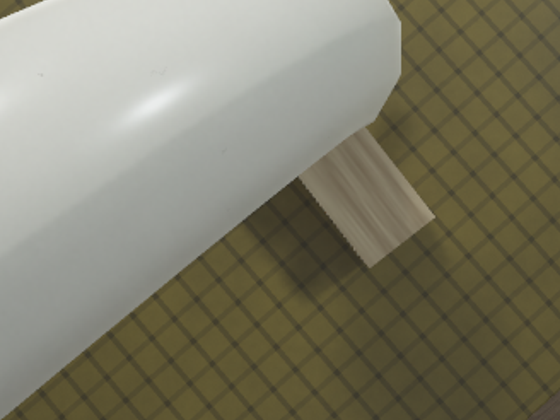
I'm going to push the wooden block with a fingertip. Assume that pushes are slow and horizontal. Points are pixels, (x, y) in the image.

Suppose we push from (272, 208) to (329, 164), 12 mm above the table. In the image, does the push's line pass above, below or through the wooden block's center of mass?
Above it

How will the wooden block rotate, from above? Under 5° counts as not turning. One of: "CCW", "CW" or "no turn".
CW
